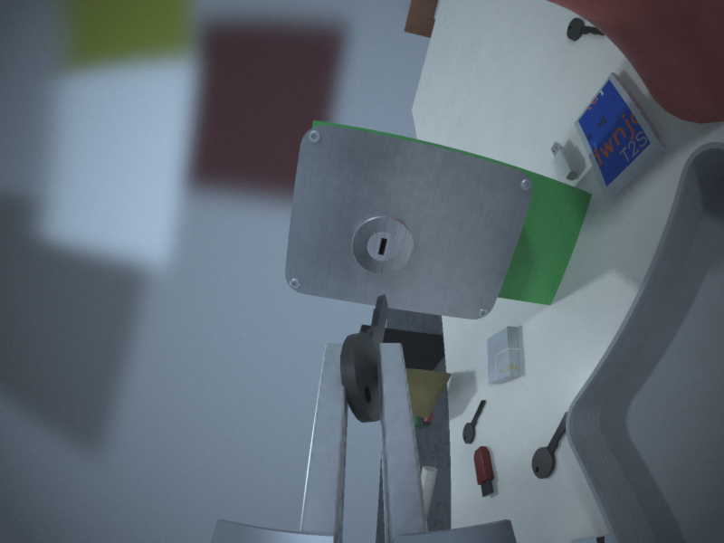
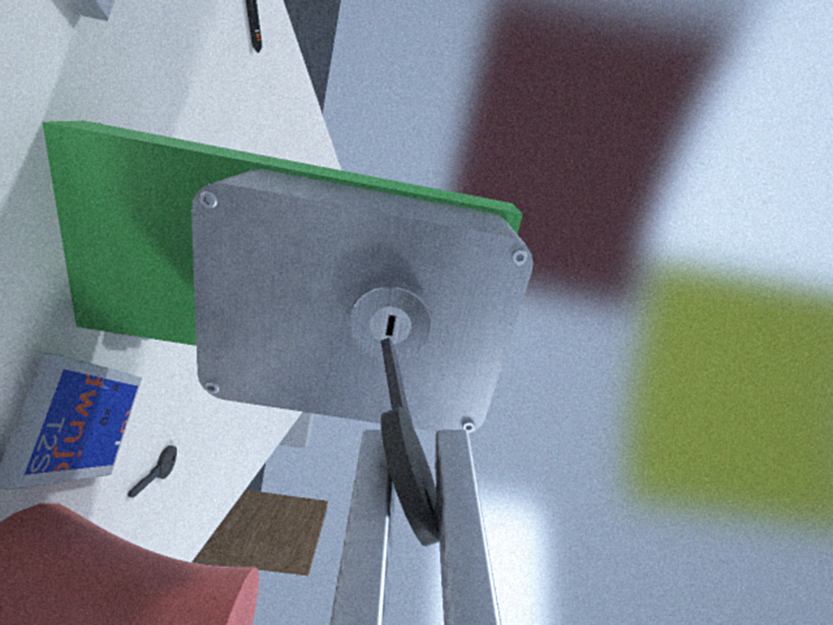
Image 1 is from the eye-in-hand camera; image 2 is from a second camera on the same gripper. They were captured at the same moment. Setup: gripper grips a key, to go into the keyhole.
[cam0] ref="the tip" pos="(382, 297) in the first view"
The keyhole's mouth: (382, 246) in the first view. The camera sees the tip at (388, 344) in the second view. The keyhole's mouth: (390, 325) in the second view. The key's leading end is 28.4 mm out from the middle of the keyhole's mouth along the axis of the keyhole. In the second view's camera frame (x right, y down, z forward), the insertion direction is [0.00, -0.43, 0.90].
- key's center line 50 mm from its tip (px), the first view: (360, 398)
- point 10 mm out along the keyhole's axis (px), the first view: (384, 255)
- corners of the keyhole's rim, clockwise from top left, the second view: (388, 314), (396, 315), (392, 336), (385, 335)
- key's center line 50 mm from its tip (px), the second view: (420, 510)
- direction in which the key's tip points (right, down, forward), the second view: [-0.15, -0.45, 0.88]
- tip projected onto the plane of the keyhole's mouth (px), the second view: (394, 300)
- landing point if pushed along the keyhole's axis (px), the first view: (379, 265)
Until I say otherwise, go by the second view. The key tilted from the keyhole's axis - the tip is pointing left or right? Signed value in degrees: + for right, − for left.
-9
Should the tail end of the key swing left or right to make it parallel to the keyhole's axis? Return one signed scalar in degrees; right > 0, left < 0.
-9
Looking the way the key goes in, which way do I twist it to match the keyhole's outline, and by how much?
Clockwise, 30°
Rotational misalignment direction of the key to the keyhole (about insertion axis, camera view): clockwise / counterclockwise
counterclockwise
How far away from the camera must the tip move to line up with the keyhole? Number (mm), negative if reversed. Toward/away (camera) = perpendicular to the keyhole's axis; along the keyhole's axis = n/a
9
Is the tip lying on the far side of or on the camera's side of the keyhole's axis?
camera's side
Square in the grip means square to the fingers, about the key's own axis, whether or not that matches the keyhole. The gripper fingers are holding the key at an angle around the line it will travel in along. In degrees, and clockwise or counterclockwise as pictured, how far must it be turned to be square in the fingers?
19 degrees, clockwise
